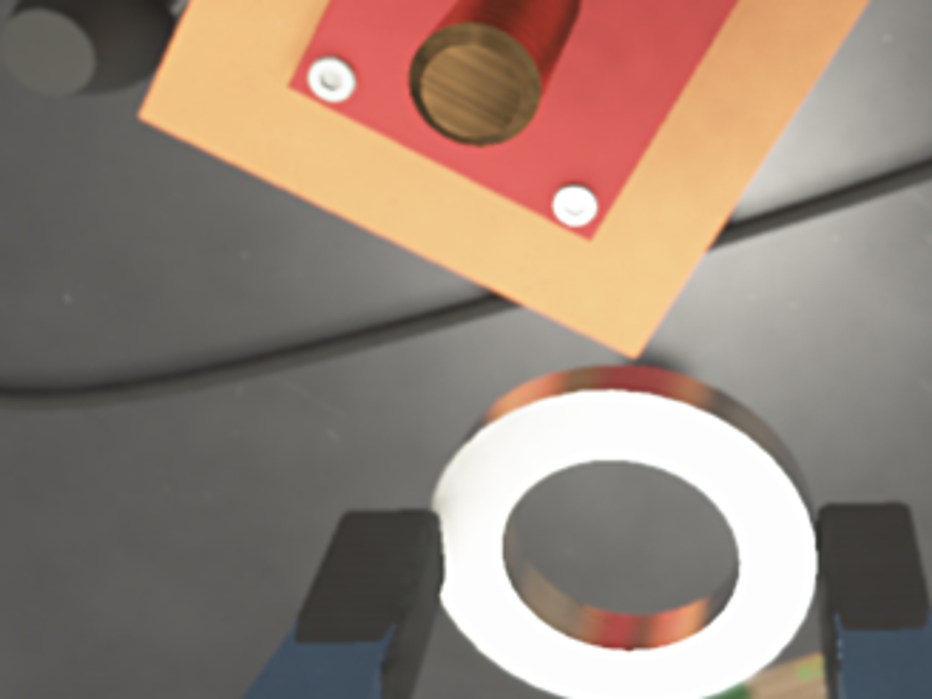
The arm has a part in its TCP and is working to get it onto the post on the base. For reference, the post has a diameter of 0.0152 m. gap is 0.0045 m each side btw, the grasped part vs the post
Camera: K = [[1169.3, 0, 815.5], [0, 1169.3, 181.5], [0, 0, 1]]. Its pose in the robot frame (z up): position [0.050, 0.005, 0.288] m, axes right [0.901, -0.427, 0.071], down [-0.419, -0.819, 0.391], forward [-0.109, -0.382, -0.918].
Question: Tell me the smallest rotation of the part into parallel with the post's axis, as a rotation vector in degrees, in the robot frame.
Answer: [3, 4, 0]
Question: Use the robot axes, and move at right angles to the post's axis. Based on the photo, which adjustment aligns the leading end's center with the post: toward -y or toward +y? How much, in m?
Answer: 0.0411 m +y
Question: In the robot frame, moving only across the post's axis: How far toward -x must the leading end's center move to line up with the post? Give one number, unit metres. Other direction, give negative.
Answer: +0.0005
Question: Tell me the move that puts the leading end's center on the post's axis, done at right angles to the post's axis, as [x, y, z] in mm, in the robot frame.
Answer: [-0.5, 41.1, 0.0]
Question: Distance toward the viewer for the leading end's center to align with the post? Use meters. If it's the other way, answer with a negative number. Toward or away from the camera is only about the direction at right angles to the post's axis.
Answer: +0.0290
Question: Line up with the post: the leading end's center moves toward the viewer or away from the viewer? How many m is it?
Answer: 0.0290 m toward
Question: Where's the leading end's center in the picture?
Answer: (630, 523)
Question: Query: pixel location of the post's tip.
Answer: (471, 92)
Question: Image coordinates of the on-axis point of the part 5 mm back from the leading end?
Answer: (621, 556)
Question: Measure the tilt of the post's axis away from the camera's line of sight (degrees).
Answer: 22
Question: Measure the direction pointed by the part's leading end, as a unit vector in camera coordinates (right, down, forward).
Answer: [0.02, -0.38, 0.93]
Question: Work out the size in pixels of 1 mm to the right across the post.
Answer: 9.1
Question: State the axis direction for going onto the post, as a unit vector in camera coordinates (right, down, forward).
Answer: [-0.07, -0.39, 0.92]
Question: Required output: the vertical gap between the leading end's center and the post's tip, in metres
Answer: 0.0311
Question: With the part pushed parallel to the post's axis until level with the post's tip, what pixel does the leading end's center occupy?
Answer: (648, 363)
